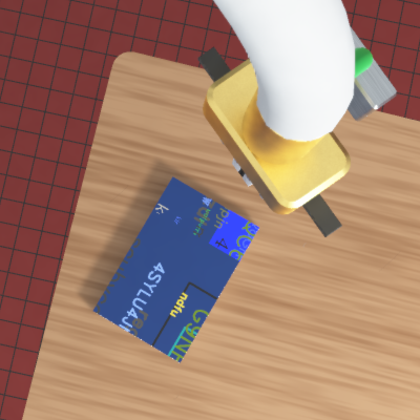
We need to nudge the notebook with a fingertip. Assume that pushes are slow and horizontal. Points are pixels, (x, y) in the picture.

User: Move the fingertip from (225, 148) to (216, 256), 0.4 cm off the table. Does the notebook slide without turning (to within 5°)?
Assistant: No.
